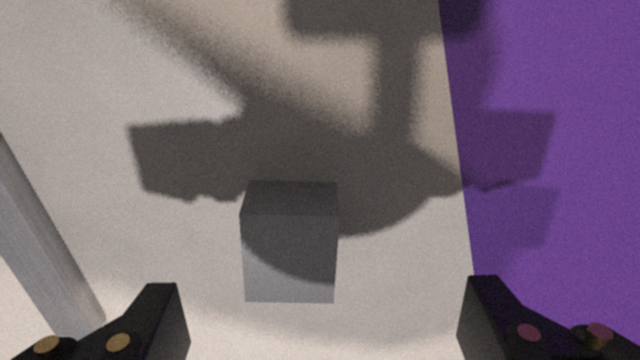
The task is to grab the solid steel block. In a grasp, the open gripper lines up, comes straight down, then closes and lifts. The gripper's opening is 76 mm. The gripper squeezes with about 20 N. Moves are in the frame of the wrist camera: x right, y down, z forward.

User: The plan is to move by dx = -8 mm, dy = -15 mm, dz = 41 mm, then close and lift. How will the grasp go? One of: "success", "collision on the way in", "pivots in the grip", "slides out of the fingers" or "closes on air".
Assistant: success
